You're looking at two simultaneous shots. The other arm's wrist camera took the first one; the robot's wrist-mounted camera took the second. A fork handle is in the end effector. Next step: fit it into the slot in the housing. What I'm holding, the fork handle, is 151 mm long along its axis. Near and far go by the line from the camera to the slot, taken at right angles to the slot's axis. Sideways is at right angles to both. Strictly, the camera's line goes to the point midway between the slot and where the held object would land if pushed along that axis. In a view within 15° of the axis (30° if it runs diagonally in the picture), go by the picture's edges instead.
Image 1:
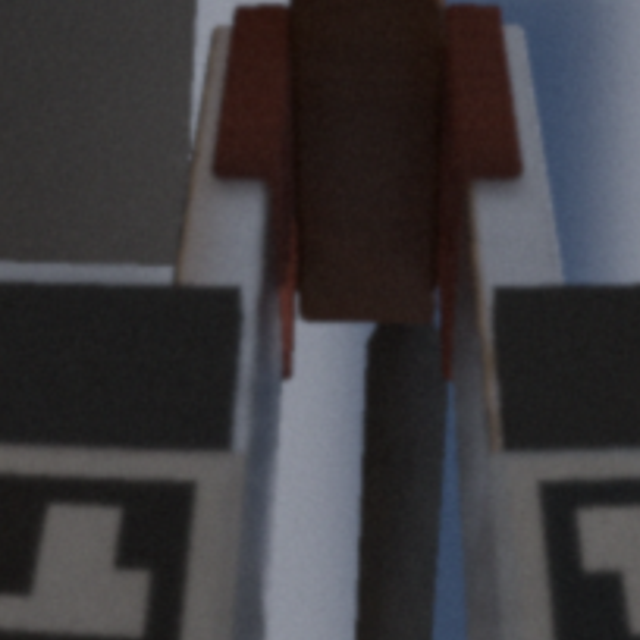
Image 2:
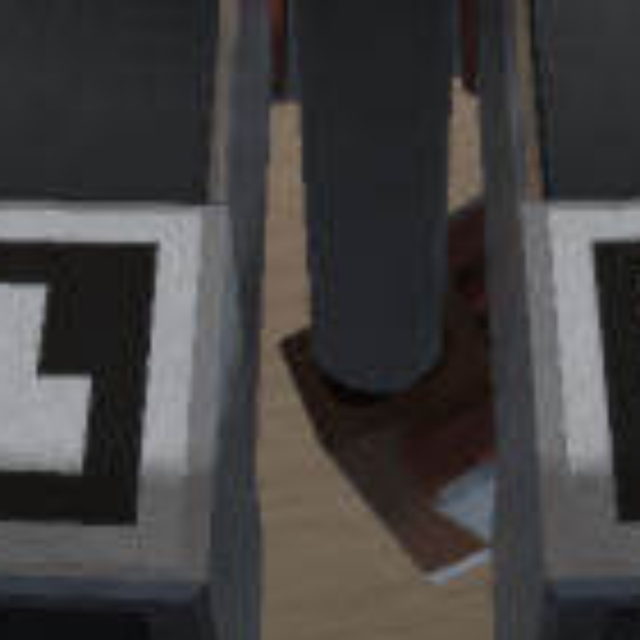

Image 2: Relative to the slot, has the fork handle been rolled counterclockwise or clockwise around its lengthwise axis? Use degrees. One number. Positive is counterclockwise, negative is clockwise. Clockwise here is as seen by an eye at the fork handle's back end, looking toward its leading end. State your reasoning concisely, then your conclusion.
Across its leading end, its midline runs from (338, 368) to (414, 373)
Matched to the slot, that would run from (340, 382) to (412, 359)
So it's rolled about 26° clockwise
Final answer: -26

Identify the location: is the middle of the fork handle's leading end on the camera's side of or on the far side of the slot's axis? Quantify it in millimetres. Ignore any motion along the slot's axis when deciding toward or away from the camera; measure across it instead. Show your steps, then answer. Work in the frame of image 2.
Image 2: leading end at (376, 370), slot at (385, 357)
Image 1: leading end at (409, 315), slot at (367, 269)
Let g be the gap along the axis, d the offset away from image 2's camera, and s the offset to the right in image 2
s ≈ -1.3 mm
In image 2 it looks -0.6 mm out along the axis: 0.48 g + 0.88 d + 0.01 s = -0.6
In image 1 it looks 4.5 mm out along the axis: 0.82 g - 0.07 d + 0.57 s = 4.5
Solving: g = 6.1 mm, d = -4.0 mm
Final answer: 4.0 mm to the camera's side

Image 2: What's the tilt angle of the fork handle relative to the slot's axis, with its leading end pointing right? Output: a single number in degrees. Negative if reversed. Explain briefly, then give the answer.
Leading end at (376, 370)
30 mm back along its center line: (375, 149)
If it were straight, that would be at (267, 203)
The difference has a component of 120.6 px right
At about 14.01 px/mm, that's 120.6 / 14.01 = 8.6 mm
Its back end leans asin(8.6 / 30) = 17° that way, so its leading end points left
Final answer: -17
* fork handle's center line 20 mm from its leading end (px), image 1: (400, 493)
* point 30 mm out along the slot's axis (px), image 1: (367, 492)
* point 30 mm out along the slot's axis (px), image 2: (283, 196)
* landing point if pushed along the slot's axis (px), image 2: (394, 398)
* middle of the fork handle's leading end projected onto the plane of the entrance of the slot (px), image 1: (410, 265)
